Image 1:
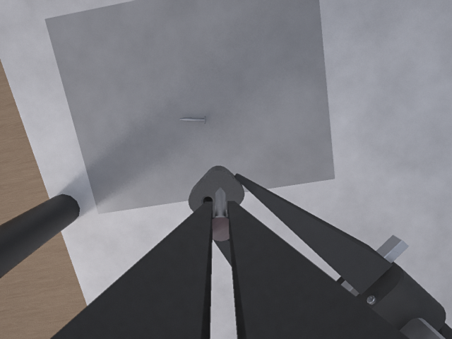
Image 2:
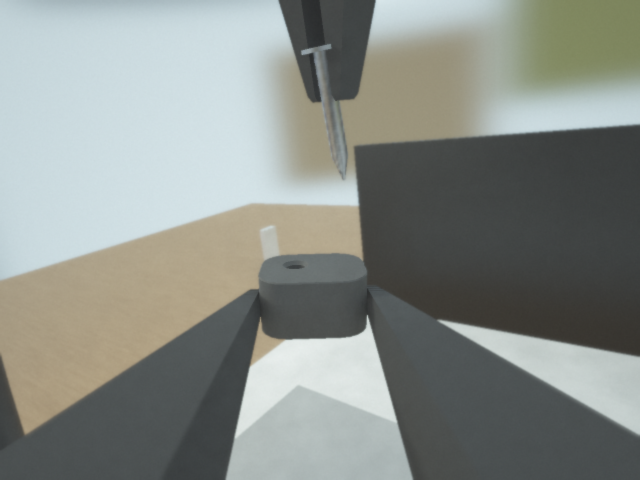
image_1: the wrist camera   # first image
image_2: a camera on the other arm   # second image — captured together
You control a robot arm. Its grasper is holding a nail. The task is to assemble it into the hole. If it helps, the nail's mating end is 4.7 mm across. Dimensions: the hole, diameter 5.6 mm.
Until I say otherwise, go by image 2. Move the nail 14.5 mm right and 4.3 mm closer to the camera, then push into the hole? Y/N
No. That move goes the wrong way. Tilt the nail's rear end 9° right and 9° farther from the camera, pivoting on its tip. Shift the nail 14.5 mm left and 4.3 mm closer to the camera. Then push it straight in.
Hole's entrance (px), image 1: [207, 201]
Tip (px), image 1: [220, 187]
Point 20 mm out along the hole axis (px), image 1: [206, 212]
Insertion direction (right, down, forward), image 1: [-0.01, -0.16, 0.99]
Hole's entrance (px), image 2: [295, 264]
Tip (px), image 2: [343, 180]
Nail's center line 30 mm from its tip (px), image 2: [325, 68]
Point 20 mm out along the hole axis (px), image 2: [292, 196]
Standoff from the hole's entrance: 23.6 mm
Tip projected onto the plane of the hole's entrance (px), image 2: [344, 258]
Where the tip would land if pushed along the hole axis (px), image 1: [219, 178]
